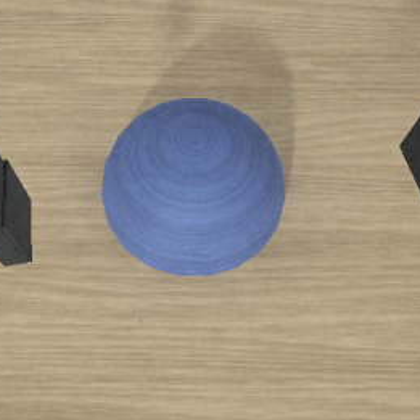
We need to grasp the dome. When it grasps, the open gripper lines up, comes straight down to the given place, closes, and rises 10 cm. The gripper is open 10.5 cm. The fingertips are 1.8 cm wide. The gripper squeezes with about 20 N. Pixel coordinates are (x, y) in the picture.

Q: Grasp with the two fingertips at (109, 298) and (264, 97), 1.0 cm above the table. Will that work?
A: Yes
